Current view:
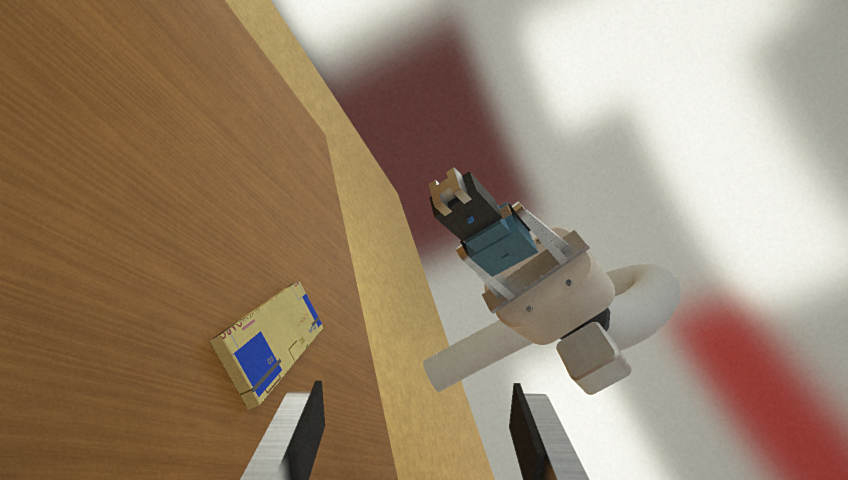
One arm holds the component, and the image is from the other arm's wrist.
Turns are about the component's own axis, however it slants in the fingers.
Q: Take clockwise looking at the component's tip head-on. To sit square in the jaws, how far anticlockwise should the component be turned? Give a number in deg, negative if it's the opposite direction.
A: 9
